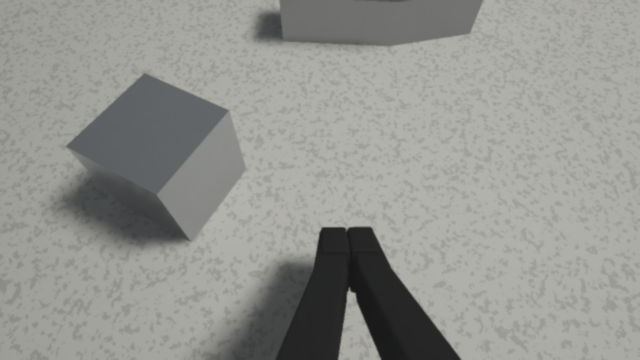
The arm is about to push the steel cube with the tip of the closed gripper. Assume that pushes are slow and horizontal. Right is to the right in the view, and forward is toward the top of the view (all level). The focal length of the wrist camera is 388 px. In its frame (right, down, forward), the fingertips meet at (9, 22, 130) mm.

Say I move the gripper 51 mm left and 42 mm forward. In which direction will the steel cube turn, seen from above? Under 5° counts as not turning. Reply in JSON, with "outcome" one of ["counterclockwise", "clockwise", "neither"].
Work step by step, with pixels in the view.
The push goes from (346, 246) to (211, 144).
In the view, it goes mostly left.
The center of mass is at (168, 159).
The push's line passes above the center of mass.
Pushing left, above the center of mass, turns it counterclockwise.
Answer: {"outcome": "counterclockwise"}
